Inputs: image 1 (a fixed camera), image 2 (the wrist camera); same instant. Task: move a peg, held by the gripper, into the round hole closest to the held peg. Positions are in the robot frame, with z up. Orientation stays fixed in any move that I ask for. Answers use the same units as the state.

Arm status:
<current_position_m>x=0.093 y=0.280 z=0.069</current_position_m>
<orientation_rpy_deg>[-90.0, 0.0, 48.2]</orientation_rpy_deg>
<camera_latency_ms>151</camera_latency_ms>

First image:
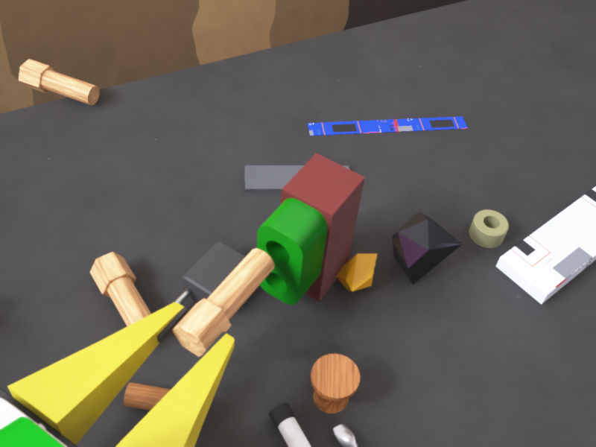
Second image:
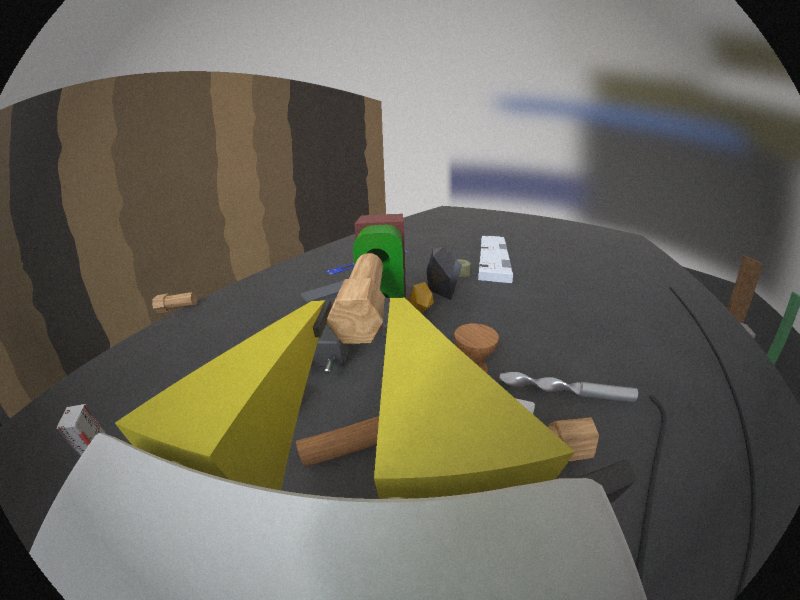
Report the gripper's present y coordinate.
0.280
